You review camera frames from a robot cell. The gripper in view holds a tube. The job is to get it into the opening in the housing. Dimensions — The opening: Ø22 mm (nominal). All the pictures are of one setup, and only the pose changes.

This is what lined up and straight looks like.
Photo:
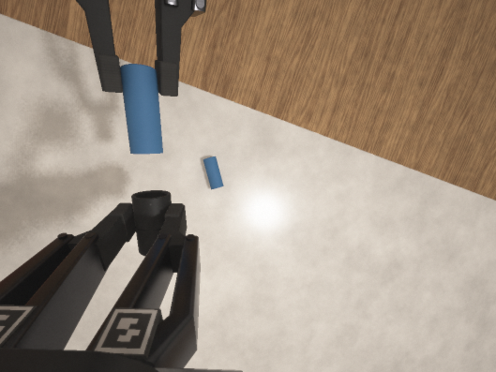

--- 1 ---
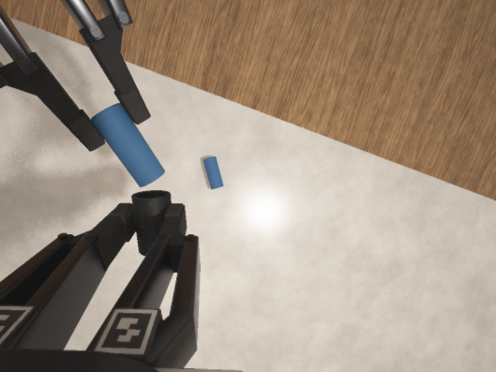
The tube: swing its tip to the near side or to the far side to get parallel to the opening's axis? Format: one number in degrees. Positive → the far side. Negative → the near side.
-3.9
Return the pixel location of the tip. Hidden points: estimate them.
x=152, y=178
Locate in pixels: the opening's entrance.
x=151, y=194
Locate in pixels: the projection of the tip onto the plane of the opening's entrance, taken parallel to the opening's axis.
x=153, y=193
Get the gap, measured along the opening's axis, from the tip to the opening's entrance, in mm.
10.6 mm

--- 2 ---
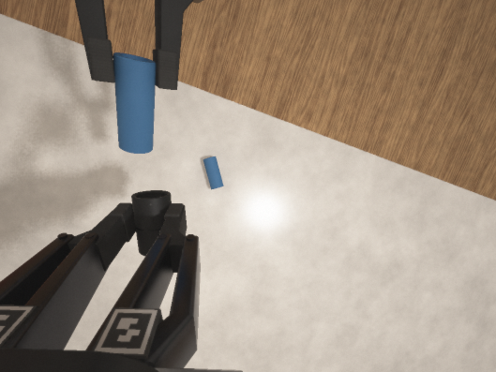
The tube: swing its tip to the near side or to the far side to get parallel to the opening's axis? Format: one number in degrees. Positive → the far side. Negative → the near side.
-22.6
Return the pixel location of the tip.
x=136, y=146
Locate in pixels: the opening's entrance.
x=151, y=194
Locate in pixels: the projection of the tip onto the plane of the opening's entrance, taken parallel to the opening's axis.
x=141, y=194
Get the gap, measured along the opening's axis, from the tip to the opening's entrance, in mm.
32.7 mm

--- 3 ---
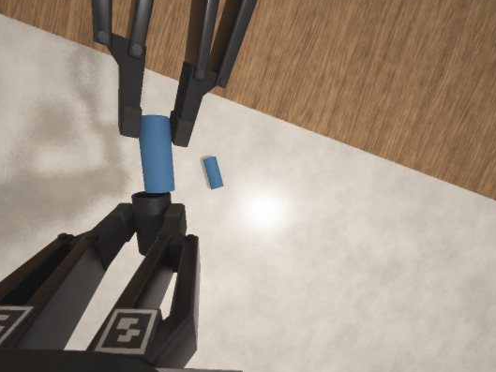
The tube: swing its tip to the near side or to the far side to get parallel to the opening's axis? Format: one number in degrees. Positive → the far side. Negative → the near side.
3.0
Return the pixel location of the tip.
x=160, y=190
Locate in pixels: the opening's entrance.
x=151, y=194
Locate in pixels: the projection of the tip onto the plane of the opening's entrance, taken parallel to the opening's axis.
x=160, y=193
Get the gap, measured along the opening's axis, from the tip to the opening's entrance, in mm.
2.0 mm

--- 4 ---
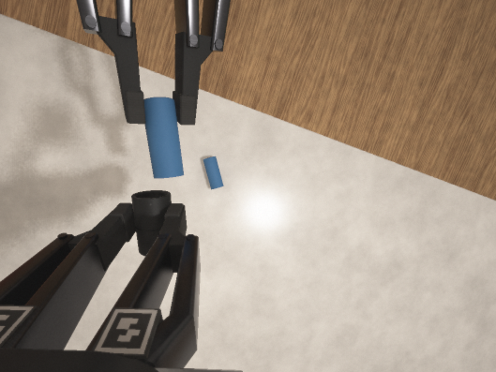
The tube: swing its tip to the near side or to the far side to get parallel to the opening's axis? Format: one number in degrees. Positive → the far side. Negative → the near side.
3.7
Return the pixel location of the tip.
x=169, y=176
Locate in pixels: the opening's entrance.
x=151, y=194
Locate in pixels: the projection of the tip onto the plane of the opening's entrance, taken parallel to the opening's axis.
x=170, y=193
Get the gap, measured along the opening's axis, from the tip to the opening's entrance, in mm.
12.1 mm

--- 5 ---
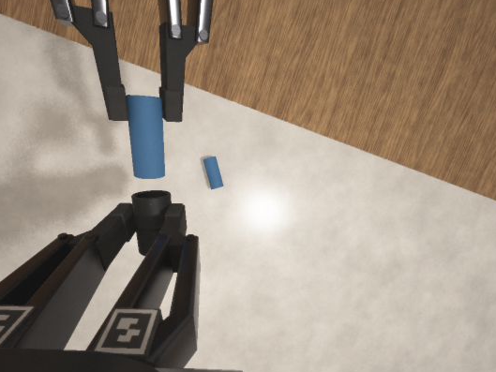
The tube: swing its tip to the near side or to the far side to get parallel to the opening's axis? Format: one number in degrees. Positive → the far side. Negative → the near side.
-7.3
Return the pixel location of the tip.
x=149, y=174
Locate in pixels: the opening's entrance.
x=151, y=194
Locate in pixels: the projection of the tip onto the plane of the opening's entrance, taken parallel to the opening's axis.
x=151, y=193
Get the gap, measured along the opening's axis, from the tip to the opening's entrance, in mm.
13.4 mm

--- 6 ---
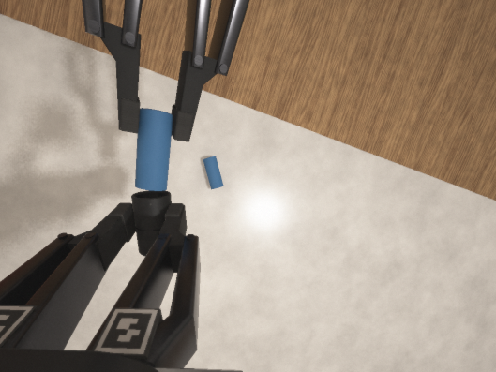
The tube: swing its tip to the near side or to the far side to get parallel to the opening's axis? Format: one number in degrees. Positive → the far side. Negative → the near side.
0.4
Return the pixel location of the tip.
x=151, y=187
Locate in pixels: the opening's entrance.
x=151, y=194
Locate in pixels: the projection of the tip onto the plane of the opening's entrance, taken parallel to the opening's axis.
x=151, y=195
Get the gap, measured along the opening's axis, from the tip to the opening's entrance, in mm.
5.2 mm

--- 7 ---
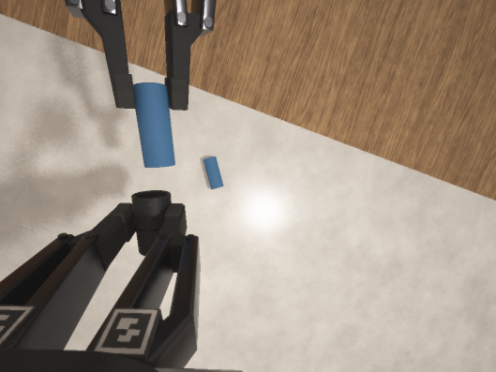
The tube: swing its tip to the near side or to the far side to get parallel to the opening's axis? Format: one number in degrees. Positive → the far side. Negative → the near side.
-0.3
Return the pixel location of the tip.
x=160, y=165
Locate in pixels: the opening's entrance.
x=151, y=194
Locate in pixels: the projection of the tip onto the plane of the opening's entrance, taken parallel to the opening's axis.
x=162, y=193
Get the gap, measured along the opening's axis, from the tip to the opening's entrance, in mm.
19.7 mm
